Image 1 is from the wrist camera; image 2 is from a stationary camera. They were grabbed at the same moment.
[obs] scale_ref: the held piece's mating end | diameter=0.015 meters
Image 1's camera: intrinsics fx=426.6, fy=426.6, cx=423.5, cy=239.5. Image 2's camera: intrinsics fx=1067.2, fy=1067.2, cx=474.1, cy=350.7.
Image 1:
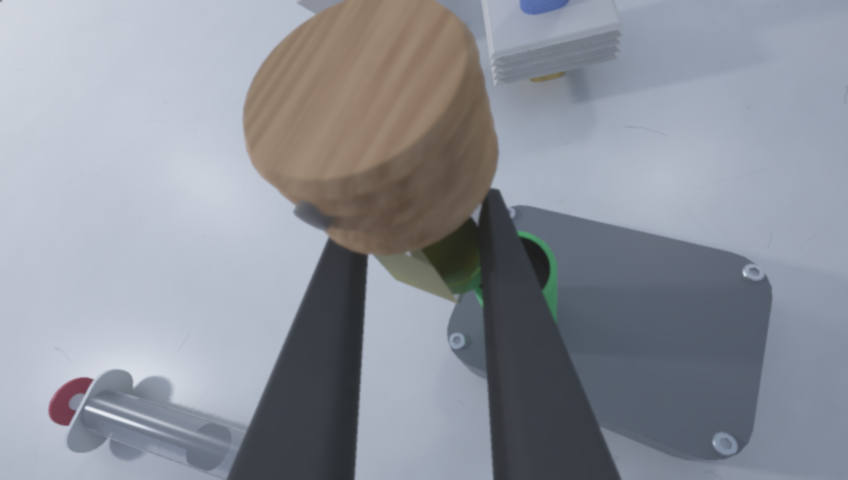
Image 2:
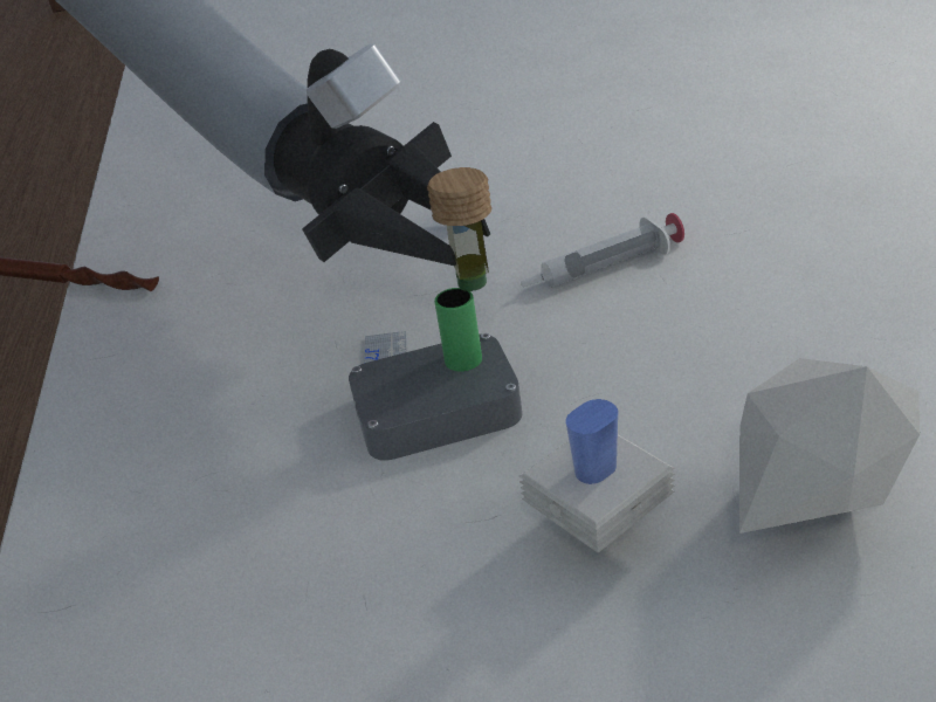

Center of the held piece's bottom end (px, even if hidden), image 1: (457, 264)
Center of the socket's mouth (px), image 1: (511, 268)
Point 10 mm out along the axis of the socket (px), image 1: (507, 250)
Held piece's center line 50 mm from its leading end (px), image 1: (375, 124)
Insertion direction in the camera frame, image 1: [0.26, 0.44, 0.86]
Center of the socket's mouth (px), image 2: (453, 298)
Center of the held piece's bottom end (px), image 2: (472, 283)
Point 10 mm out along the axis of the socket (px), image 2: (451, 281)
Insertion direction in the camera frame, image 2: [0.12, 0.80, 0.59]
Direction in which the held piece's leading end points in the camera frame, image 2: [0.12, 0.82, 0.56]
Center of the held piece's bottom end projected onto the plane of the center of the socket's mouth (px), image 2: (473, 288)
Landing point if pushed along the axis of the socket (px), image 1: (460, 269)
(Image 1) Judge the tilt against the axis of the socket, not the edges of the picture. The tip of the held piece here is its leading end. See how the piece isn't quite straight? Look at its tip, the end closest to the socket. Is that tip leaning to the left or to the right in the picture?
Right
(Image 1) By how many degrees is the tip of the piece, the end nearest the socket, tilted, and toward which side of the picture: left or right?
2° to the right
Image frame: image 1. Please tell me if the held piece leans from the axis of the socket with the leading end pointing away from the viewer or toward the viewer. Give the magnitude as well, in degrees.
Away, 2°
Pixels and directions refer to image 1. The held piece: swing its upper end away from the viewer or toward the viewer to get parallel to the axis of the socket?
Away
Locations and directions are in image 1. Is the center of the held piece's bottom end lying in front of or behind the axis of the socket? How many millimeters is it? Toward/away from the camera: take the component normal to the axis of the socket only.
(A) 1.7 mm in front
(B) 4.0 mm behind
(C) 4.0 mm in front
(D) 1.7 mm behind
B
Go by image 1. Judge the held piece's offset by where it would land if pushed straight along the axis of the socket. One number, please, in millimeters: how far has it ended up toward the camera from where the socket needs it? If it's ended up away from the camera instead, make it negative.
-4.0 mm
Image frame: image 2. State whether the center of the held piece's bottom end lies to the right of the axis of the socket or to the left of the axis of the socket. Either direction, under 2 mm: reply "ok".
Right
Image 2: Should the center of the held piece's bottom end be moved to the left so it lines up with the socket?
Yes
